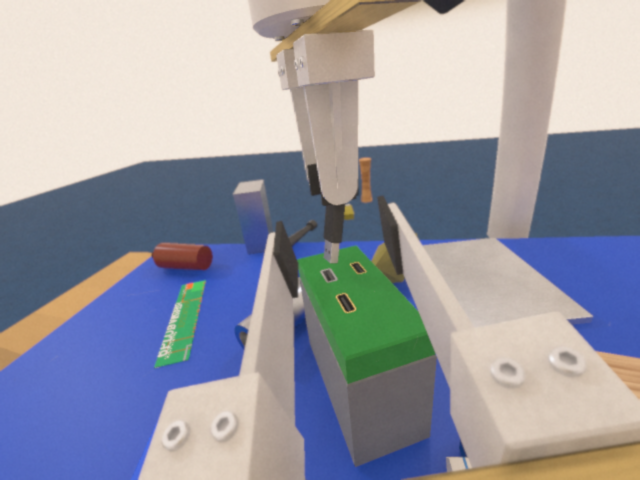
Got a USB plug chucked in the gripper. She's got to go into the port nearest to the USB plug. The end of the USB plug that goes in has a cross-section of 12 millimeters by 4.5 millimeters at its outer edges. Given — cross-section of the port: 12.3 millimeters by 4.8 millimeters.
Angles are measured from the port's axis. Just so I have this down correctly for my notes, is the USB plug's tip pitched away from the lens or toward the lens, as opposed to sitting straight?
Toward
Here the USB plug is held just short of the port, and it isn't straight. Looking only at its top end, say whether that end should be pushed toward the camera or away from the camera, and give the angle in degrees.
Toward the camera, 15°
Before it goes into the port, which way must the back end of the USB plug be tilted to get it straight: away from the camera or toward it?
The back end must be tilted 15° toward the camera.
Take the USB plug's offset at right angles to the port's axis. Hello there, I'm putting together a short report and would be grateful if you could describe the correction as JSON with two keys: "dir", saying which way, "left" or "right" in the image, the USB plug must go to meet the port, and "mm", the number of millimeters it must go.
{"dir": "left", "mm": 2}
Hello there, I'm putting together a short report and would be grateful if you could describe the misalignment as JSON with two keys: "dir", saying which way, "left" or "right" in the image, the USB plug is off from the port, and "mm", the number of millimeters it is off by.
{"dir": "right", "mm": 2}
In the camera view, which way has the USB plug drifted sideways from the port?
To the right
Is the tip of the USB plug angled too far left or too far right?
Too far left
